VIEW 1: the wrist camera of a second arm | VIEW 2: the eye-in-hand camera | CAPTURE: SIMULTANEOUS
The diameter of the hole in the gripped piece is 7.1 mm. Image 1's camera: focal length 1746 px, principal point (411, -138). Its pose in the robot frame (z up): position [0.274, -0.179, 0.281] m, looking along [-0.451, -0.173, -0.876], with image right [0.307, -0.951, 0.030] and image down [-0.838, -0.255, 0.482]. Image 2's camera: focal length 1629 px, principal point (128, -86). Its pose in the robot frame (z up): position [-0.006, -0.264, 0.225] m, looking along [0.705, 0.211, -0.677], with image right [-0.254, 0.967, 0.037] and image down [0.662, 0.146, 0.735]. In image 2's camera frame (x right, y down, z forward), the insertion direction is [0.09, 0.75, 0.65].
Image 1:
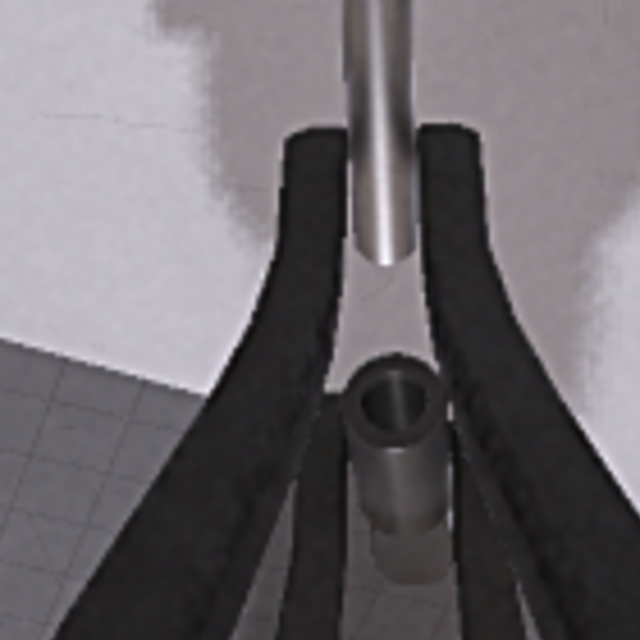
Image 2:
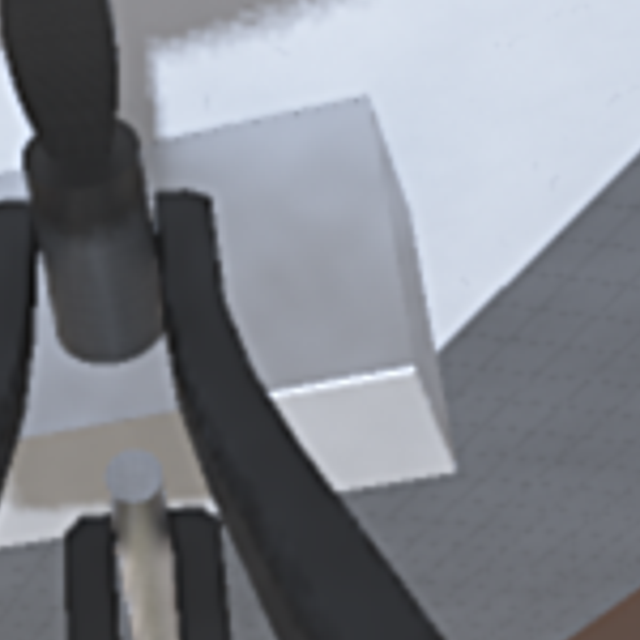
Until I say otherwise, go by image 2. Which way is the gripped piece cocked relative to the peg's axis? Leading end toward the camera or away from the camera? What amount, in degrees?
11.4° toward
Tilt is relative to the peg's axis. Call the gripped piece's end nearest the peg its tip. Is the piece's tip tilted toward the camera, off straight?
Yes.
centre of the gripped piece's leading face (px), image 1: (393, 400)
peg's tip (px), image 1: (386, 238)
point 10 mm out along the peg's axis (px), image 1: (389, 306)
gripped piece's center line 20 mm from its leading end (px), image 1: (404, 479)
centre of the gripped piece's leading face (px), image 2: (112, 325)
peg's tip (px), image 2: (133, 475)
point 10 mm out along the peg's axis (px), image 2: (126, 426)
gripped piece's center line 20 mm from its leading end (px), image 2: (84, 172)
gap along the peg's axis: 26.8 mm
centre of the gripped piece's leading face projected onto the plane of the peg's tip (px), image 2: (133, 464)
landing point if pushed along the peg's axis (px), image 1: (386, 229)
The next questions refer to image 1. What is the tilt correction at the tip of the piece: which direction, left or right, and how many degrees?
Right, 2.4°
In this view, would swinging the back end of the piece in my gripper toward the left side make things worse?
No
